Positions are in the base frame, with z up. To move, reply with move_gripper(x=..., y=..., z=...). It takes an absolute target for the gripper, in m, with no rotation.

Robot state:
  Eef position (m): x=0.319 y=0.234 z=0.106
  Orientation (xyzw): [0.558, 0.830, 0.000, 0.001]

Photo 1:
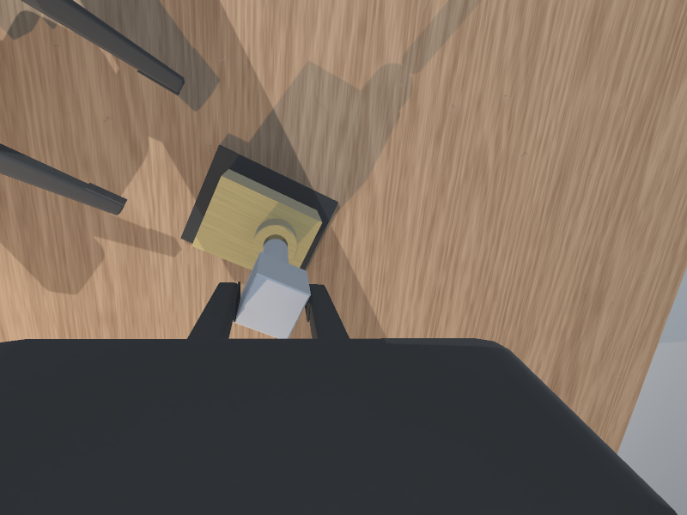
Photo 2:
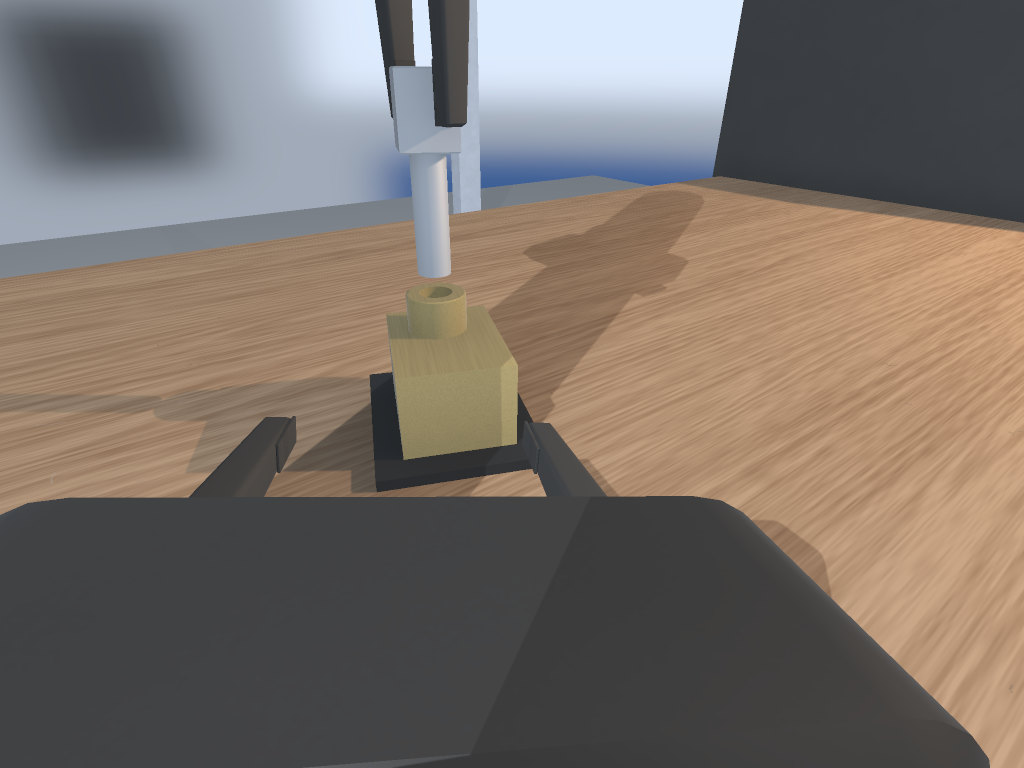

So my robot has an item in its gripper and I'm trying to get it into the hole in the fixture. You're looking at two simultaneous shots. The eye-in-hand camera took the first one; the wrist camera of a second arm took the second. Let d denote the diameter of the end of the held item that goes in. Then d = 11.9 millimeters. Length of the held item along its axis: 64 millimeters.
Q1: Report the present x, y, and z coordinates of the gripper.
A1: x=0.319 y=0.234 z=0.106

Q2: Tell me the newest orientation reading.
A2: [0.558, 0.830, 0.000, 0.001]

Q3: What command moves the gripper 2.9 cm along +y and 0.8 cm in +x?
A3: move_gripper(x=0.327, y=0.263, z=0.106)
